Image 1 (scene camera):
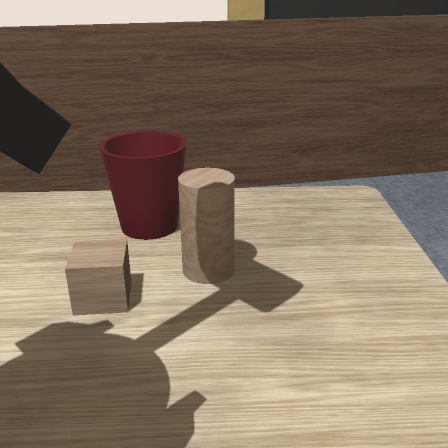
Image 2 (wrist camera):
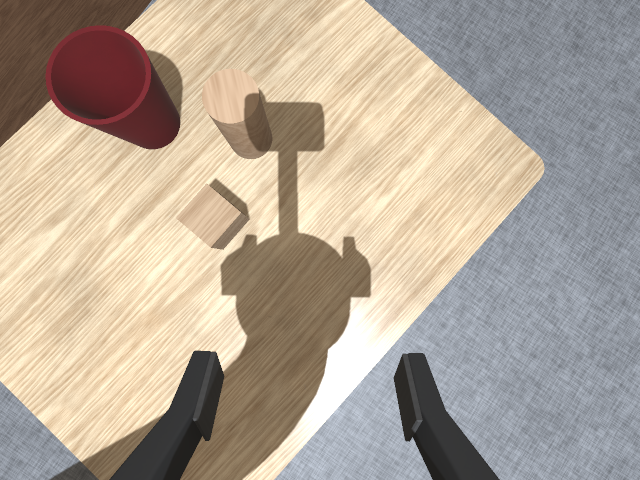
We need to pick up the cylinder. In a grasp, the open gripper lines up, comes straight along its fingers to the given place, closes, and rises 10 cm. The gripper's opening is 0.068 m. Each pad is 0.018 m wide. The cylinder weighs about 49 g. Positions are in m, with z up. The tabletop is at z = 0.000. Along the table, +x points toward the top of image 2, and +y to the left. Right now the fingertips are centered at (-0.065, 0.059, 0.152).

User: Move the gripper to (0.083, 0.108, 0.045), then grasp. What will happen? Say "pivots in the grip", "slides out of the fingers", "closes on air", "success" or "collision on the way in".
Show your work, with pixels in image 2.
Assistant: Open fingertips: (199, 117) and (291, 119)
Their height above the table: 0.045 m
Way in: clear.
The fingers overlap it by 0.031 m from their tips.
Width at the pads: 0.037 m
Once gripped, the pads press on it head-on.
Weight: about 49 g
Center of mass: (242, 120)
The pads can hold that.
Answer: success

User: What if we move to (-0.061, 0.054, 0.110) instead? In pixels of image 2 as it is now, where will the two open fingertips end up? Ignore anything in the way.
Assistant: (252, 331) and (383, 333)

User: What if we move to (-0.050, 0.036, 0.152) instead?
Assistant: (279, 324) and (452, 326)

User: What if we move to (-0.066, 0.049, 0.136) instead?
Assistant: (253, 355) and (408, 356)

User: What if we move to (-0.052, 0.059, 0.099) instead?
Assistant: (248, 310) and (371, 312)
